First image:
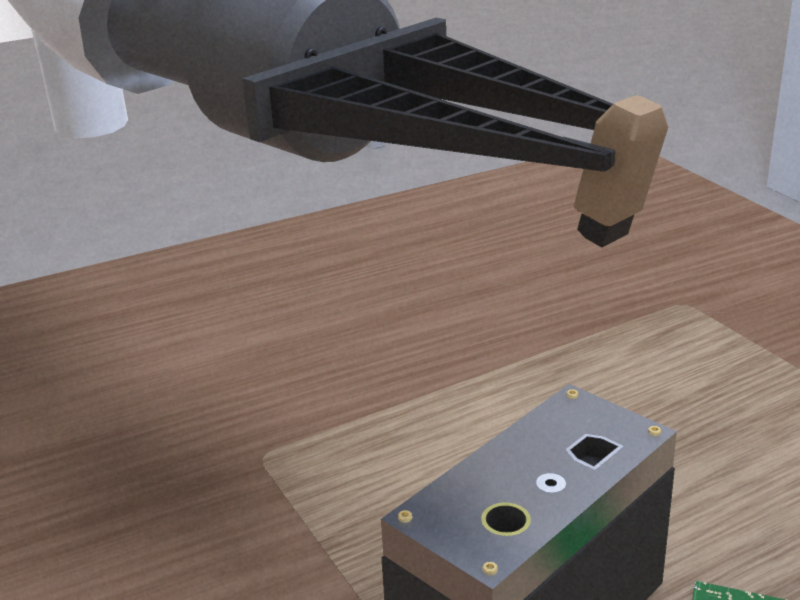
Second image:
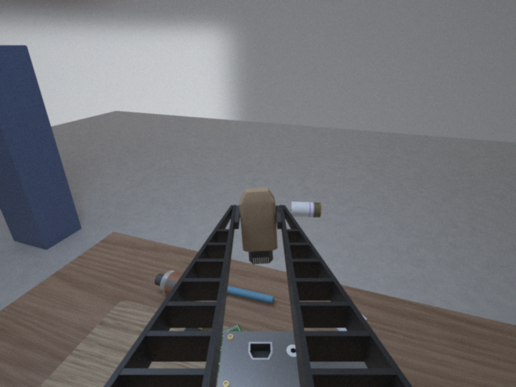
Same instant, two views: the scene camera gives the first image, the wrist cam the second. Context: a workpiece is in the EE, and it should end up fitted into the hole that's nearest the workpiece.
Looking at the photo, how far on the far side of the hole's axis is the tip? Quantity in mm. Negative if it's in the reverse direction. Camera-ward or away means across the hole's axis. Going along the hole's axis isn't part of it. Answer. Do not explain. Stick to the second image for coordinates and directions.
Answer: -1.4

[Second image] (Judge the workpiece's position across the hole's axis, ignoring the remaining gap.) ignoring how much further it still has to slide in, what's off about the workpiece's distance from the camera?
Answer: it's too close

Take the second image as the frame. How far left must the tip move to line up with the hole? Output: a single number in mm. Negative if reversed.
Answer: +0.2

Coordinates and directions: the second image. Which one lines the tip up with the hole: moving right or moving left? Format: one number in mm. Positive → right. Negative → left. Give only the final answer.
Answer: -0.2

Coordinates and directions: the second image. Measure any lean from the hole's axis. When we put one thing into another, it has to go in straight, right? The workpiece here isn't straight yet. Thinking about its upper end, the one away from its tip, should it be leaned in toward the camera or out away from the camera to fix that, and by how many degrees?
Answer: In toward the camera, 11 degrees.

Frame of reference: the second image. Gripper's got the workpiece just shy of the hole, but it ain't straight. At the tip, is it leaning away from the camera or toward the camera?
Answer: Toward

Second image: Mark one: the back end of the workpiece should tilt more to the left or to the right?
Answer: right

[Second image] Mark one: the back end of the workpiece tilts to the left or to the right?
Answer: left

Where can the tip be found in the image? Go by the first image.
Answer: [600, 233]

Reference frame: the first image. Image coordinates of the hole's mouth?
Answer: [592, 449]

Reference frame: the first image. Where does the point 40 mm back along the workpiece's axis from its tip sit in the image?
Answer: [636, 112]

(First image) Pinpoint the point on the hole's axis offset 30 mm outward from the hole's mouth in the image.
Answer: [596, 376]

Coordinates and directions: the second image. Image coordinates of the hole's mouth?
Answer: [260, 350]

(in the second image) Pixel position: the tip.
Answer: [261, 259]

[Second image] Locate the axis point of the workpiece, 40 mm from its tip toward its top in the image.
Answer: [256, 193]

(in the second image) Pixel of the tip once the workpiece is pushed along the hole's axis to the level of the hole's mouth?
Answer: [260, 352]

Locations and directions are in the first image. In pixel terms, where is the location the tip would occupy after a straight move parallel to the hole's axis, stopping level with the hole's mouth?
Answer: [588, 448]
